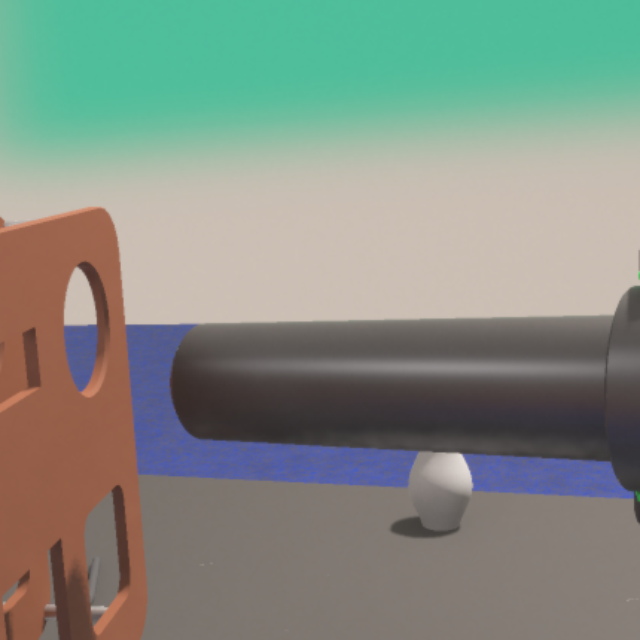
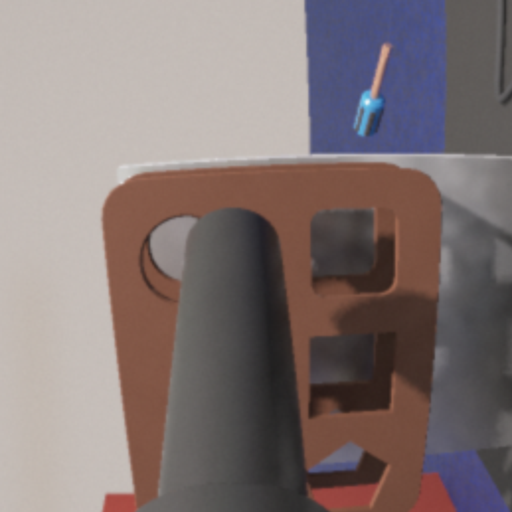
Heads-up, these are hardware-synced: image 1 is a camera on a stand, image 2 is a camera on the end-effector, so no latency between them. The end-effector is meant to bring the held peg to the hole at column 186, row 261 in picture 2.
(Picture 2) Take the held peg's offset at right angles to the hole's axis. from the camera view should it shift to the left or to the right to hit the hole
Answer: to the left
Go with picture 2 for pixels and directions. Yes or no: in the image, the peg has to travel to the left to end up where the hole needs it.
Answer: Yes
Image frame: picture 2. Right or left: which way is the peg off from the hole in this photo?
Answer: It's off to the right.
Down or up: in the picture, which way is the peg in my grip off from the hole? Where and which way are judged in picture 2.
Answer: up
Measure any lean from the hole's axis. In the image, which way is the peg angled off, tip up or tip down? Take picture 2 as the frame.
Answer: Tip up
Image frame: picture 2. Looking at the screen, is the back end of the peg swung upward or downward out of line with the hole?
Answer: downward
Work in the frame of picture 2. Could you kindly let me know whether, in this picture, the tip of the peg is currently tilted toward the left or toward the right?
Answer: The tip is tilted toward the right.
